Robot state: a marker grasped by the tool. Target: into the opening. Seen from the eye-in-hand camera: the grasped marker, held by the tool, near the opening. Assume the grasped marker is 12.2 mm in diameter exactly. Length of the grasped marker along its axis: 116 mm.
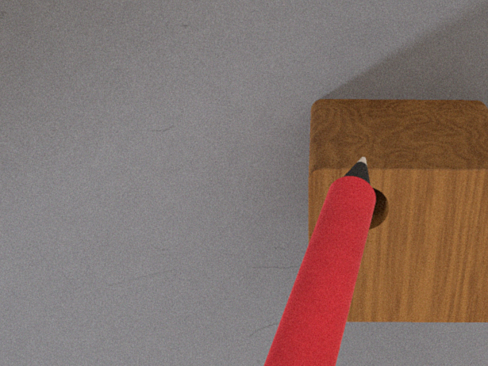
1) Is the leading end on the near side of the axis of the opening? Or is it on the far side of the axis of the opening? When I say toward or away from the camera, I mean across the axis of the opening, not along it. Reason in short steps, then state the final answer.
Leading end at (363, 158), opening at (364, 208)
Gap along the axis ≈ 6.4 mm
Pushed straight in, it lands at (362, 149)
Its miss has a component of 58.9 px to the near side
Scale that way ≈ 3.05 px/mm
Offset = 58.9 / 3.05 = 19.3 mm
So: Near side
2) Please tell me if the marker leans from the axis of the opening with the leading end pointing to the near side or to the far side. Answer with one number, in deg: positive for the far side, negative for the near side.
-3
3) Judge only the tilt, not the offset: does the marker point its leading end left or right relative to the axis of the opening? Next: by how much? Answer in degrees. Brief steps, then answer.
Leading end at (363, 158)
50 mm back along its center line: (330, 266)
If it were straight, that would be at (377, 254)
The difference has a component of 48.5 px left
At about 4.68 px/mm, that's 48.5 / 4.68 = 10.4 mm
Its rear end leans asin(10.4 / 50) = 12° that way, so its leading end points right
So: 12 degrees right
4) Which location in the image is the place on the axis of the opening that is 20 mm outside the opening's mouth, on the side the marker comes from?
(368, 243)
